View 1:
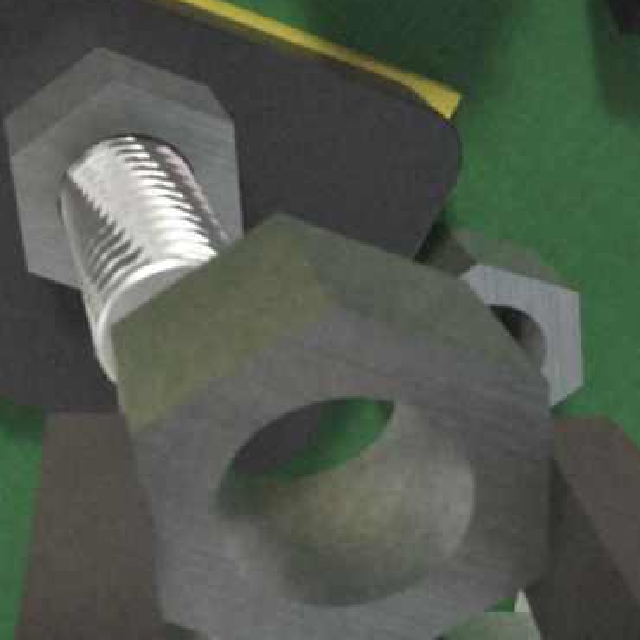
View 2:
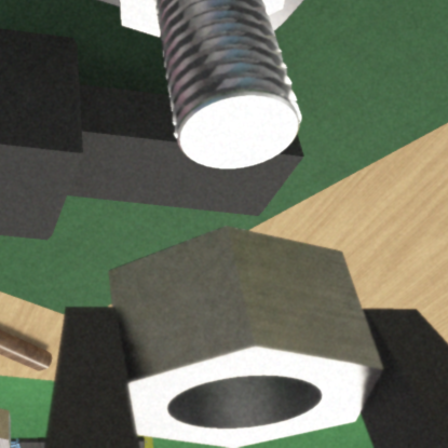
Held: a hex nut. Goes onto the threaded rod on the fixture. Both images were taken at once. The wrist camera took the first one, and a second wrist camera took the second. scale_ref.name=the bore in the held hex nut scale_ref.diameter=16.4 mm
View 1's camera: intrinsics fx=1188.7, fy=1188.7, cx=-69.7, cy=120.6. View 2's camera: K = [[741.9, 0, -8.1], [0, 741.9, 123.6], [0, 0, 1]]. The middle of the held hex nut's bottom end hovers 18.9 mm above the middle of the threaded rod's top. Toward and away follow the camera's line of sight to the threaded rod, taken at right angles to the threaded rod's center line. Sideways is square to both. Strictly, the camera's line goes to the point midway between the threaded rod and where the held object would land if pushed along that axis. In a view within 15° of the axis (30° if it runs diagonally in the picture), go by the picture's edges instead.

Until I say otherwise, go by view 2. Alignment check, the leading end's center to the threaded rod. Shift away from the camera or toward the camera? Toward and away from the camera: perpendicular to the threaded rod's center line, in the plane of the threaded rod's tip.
toward
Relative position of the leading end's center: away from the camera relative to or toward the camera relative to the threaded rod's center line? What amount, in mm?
away, 4.9 mm
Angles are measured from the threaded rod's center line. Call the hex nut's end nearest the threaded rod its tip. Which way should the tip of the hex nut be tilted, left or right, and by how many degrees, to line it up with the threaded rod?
Right, 2 degrees
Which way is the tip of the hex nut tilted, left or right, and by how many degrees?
Left, 2 degrees
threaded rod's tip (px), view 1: (180, 336)
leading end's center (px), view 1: (290, 388)
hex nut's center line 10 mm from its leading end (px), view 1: (327, 471)
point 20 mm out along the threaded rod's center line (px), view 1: (232, 470)
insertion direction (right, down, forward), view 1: [0.00, -0.34, 0.94]
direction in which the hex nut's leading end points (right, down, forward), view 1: [0.03, -0.35, 0.94]
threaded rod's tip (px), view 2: (238, 134)
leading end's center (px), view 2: (218, 290)
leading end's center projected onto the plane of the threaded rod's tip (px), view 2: (196, 164)
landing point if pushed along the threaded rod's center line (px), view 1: (230, 271)
